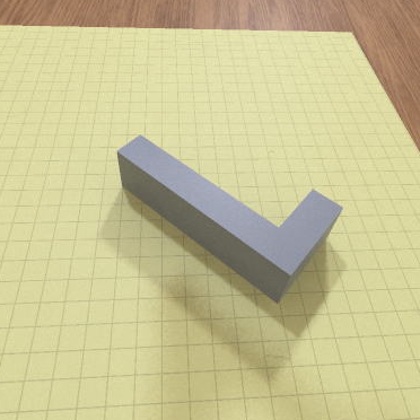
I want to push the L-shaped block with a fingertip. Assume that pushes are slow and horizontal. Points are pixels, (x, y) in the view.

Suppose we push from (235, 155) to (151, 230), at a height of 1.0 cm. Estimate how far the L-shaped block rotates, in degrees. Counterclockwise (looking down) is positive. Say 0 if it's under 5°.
42
